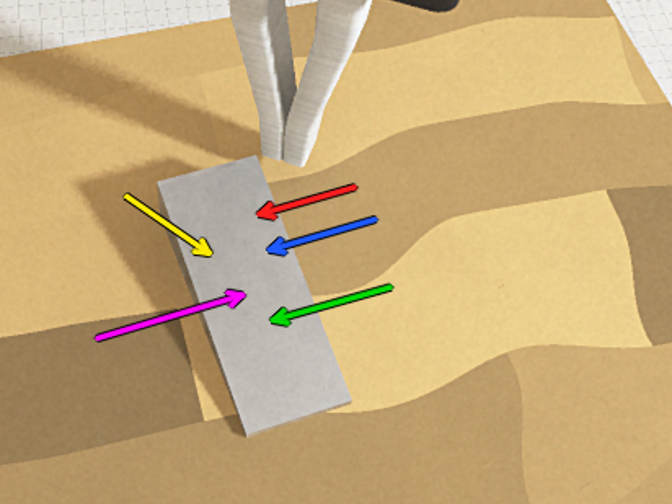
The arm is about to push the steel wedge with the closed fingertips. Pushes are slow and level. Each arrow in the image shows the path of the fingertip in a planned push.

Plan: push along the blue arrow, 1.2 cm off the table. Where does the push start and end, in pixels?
From (375, 219) to (270, 249)

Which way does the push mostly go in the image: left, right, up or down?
left

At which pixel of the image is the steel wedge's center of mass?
(239, 267)

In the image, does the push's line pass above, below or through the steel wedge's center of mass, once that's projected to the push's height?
Through it

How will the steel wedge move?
It slides along with almost no turn.
